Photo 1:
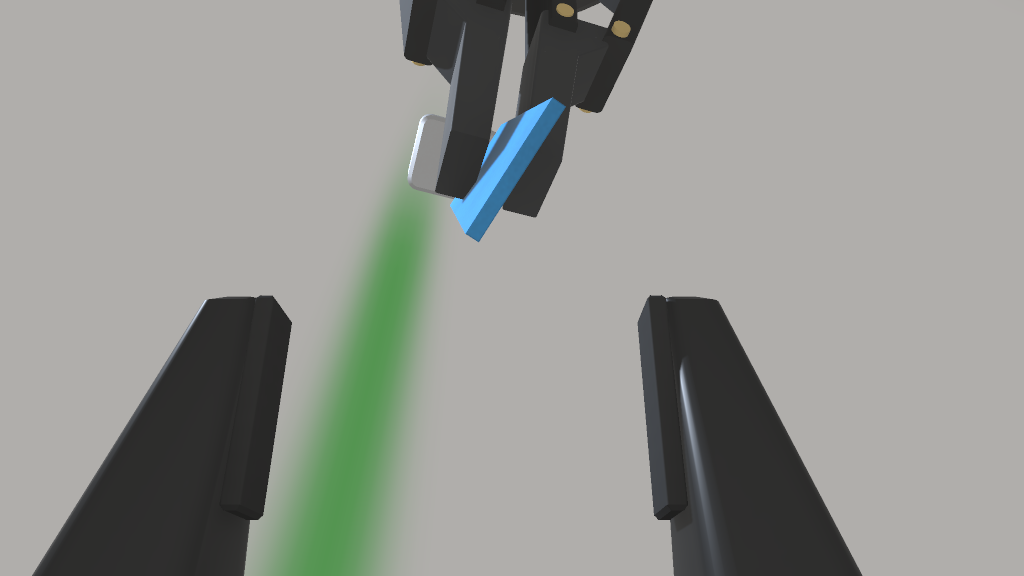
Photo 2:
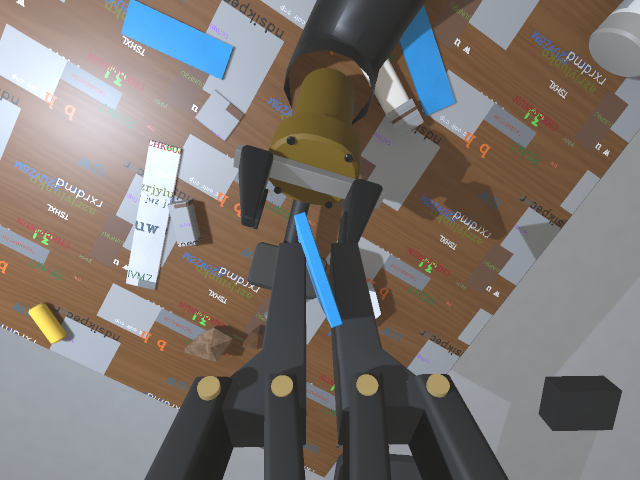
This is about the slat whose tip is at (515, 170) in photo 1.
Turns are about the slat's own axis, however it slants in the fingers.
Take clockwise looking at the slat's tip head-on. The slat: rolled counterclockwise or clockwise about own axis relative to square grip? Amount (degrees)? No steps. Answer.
Clockwise, 19°

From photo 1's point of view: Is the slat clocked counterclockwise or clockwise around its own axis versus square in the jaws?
Clockwise

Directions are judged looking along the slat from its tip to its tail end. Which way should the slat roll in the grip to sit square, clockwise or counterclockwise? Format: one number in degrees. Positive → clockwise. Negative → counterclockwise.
-19
